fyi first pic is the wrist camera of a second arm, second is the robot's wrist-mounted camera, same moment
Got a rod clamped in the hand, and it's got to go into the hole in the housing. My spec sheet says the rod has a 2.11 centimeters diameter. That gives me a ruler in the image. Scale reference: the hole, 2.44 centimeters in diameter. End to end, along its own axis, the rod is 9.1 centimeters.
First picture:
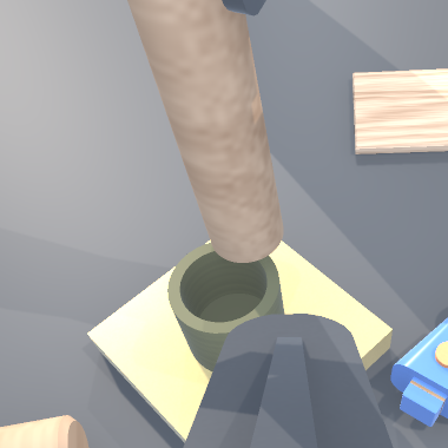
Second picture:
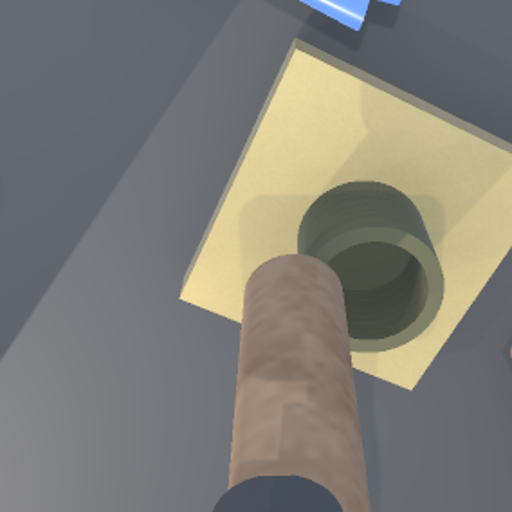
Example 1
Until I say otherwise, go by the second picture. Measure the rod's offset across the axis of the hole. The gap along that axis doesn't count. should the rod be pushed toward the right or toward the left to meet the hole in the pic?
toward the right

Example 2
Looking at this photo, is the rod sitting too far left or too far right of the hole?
It's sitting too far left.

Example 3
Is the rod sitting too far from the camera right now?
No

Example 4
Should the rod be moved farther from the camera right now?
Yes

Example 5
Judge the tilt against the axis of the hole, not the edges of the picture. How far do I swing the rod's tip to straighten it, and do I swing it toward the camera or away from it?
2°, away from the camera

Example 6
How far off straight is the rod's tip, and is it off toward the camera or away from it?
2°, toward the camera

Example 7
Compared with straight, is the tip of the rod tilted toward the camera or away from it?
The tip is tilted 2° toward the camera.
